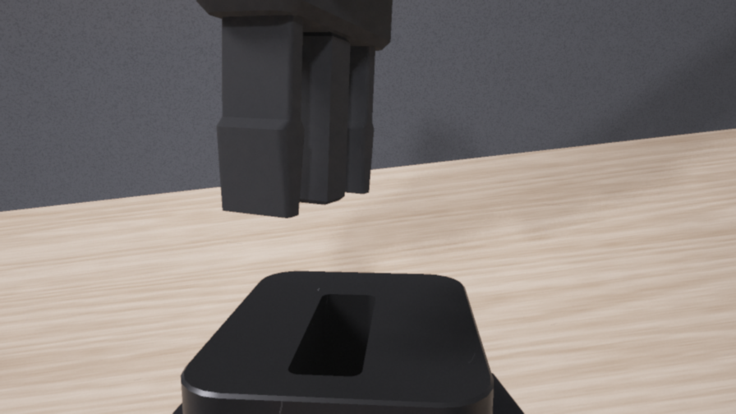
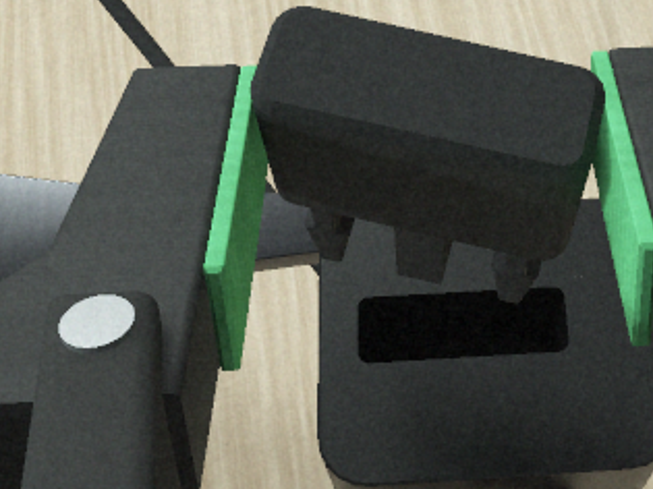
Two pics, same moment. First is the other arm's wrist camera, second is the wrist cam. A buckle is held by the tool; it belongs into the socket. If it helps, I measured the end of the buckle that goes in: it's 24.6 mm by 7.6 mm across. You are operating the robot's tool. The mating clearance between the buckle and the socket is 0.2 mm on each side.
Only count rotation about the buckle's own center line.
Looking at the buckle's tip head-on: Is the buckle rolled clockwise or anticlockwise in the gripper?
anticlockwise
